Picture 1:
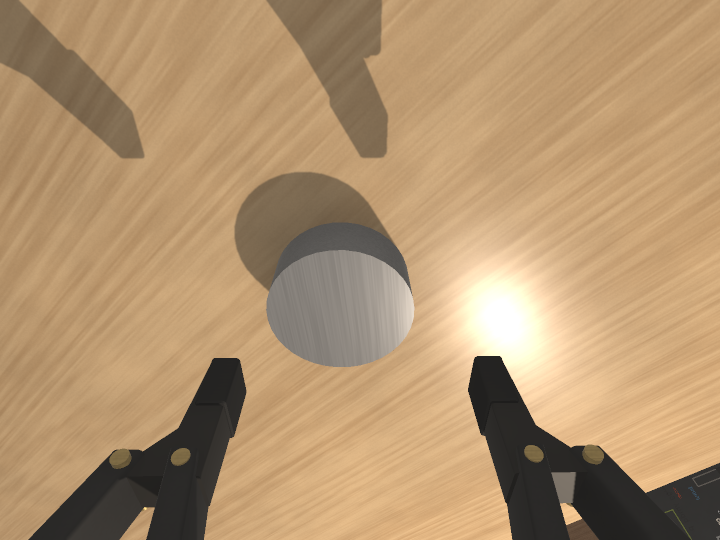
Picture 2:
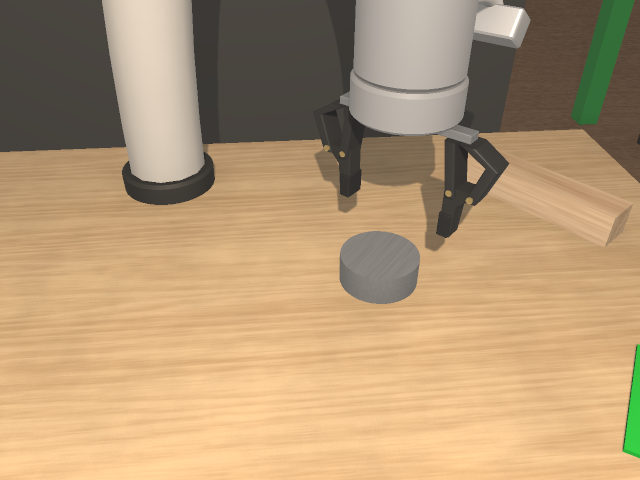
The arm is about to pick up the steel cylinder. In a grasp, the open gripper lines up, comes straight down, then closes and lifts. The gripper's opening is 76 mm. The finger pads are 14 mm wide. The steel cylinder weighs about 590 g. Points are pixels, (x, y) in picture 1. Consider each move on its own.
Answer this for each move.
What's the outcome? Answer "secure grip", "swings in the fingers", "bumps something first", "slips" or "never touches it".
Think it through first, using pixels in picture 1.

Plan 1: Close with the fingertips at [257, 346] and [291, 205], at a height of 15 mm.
Way in: clear.
The fingers overlap it by 10 mm from their tips.
They meet a corner or a slope.
That's too steep for friction to hold.
Answer: slips

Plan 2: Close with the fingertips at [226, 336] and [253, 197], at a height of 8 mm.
Way in: clear.
Between the pads: nothing. They close 8 mm to the side of it.
Answer: never touches it

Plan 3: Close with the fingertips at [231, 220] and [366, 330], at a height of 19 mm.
Way in: a finger hits the steel cylinder at [355, 347].
Answer: bumps something first
